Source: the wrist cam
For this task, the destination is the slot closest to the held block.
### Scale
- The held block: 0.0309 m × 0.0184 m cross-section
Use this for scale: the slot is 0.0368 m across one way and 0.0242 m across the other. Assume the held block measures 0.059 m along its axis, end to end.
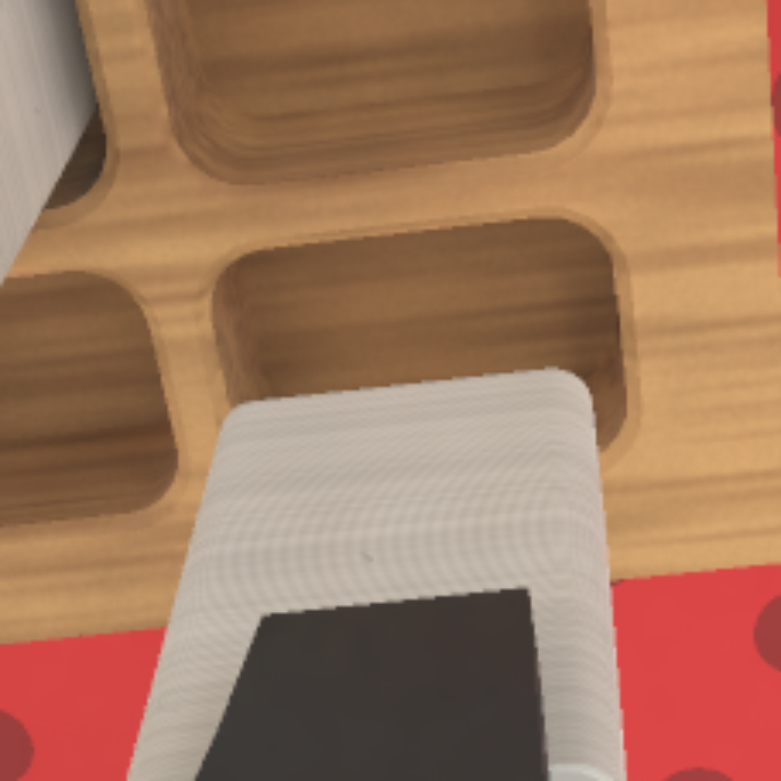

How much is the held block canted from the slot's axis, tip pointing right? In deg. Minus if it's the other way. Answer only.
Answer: 0.1
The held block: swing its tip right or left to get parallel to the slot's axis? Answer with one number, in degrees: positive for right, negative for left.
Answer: -0.1
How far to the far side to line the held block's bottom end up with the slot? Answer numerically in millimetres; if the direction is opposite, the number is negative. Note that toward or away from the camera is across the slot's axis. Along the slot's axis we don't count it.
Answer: -2
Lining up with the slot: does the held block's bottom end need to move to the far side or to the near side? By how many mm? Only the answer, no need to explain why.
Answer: near side, 2 mm
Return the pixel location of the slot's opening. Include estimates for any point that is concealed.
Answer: [421, 366]
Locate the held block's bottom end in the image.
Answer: [416, 484]
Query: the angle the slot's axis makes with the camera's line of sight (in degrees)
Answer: 23.1°
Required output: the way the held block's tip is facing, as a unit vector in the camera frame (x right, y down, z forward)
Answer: [-0.01, -0.56, 0.83]
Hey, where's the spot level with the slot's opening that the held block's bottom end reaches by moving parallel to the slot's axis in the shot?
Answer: [423, 390]
